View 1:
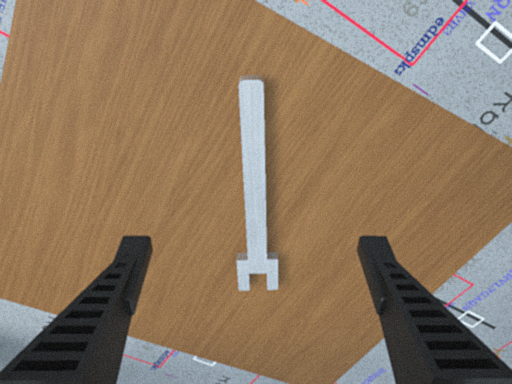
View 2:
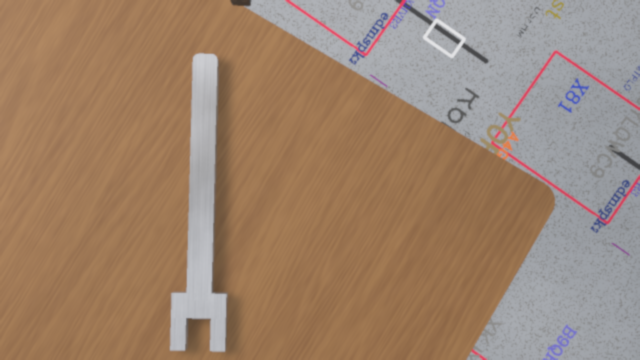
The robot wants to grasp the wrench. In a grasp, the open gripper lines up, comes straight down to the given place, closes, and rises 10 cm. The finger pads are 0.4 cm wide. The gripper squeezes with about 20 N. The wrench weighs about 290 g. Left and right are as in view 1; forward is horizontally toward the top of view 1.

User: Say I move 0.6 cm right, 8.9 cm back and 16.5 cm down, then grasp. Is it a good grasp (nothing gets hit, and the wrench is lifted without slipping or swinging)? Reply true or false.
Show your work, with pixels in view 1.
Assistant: Open fingertips: [216, 190] and [304, 190]
Their height above the table: 0.6 cm
Way in: clear.
The fingers overlap it by 0.4 cm from their tips.
Width at the pads: 1.6 cm
Once gripped, the pads press on it head-on.
Weight: about 290 g
Center of mass: [255, 208], 1.9 cm horizontally from the middle of where it's gripped
The pads can hold that.
Answer: true
